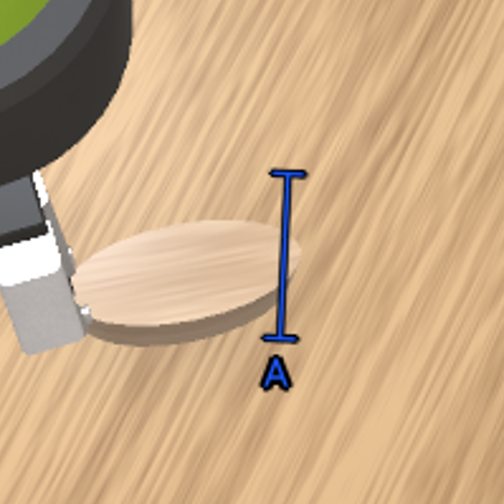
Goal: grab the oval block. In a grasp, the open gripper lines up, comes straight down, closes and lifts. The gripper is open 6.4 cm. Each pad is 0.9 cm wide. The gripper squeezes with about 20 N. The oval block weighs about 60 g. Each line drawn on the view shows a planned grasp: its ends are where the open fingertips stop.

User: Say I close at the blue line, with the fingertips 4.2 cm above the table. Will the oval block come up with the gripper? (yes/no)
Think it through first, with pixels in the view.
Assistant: Open fingertips: (280, 338) and (288, 173)
Way in: clear.
Between the pads: nothing. They close 0.5 cm short of it.
Answer: no
